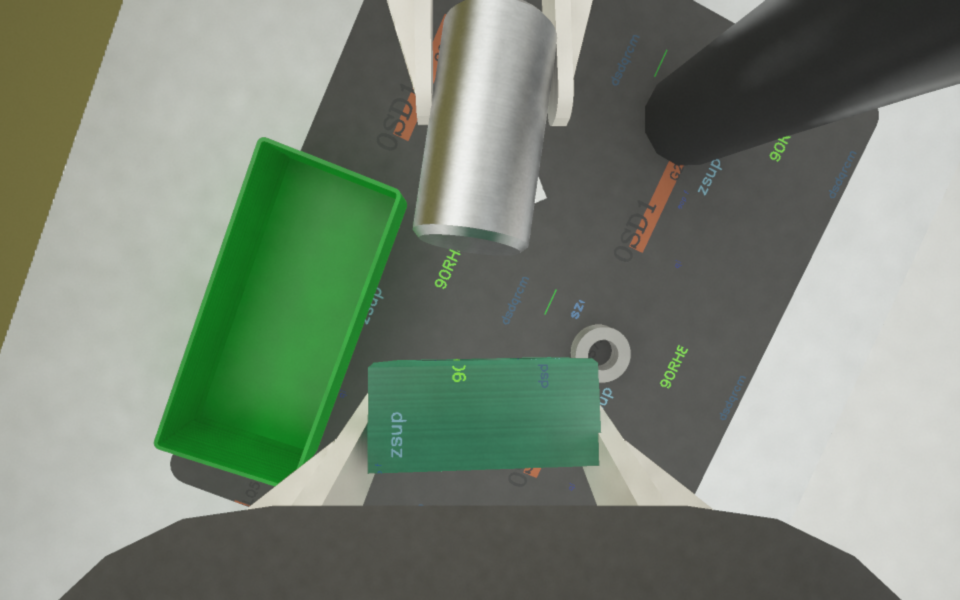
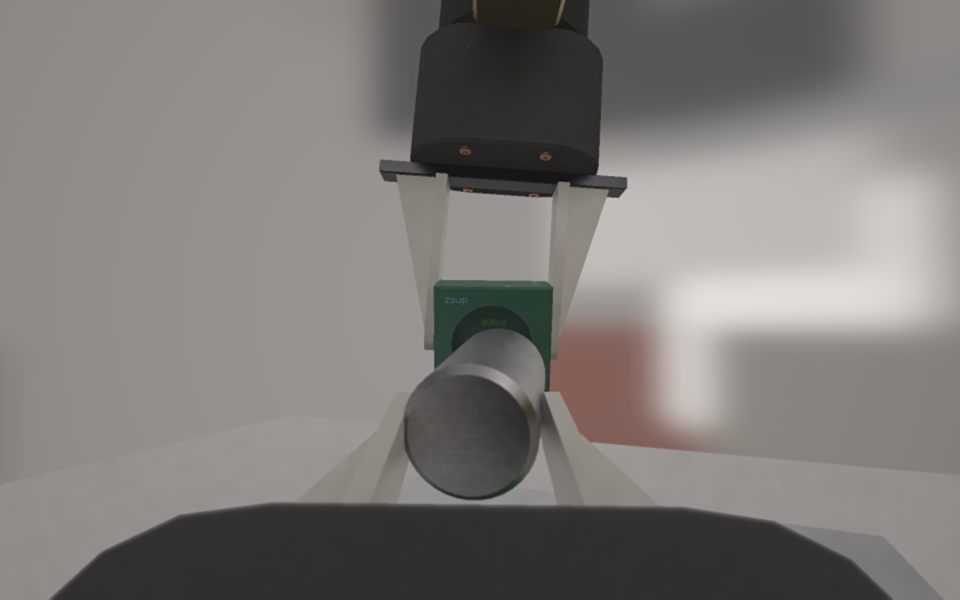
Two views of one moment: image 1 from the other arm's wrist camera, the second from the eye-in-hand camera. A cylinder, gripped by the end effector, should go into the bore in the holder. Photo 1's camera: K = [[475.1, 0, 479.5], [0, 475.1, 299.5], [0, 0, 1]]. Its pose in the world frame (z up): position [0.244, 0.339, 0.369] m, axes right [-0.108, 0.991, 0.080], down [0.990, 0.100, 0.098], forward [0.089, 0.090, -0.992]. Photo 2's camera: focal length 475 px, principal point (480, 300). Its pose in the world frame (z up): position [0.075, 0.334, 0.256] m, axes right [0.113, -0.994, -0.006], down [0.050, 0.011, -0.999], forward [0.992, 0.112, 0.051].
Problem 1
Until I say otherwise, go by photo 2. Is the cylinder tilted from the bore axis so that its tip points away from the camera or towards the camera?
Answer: Away

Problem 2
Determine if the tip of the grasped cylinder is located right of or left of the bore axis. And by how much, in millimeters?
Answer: Right, 1.8 mm

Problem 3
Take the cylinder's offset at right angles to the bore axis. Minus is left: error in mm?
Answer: 1.8 mm

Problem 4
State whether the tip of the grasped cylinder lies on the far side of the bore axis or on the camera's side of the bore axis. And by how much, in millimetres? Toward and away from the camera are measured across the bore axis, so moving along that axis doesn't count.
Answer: Far side, 1.9 mm

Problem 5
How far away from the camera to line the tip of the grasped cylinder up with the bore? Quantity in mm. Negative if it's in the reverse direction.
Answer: -1.9

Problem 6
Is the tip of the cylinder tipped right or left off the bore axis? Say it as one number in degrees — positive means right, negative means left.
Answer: 8

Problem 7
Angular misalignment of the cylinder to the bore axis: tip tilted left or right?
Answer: Right
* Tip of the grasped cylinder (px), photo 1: (469, 245)
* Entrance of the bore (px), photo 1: (479, 359)
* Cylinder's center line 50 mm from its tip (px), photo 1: (495, 67)
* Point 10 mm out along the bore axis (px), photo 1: (478, 321)
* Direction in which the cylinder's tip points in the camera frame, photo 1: [-0.14, 0.99, -0.04]
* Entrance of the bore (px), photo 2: (491, 345)
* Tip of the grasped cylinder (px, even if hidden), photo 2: (499, 372)
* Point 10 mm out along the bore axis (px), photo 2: (492, 352)
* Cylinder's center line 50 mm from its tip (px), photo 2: (475, 419)
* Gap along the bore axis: 30.7 mm
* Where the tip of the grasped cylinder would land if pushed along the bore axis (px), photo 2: (496, 349)
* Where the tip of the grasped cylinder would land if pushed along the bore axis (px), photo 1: (471, 359)

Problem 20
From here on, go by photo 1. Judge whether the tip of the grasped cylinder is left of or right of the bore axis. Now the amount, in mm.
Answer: Left, 2.0 mm

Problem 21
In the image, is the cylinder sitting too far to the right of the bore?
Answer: No
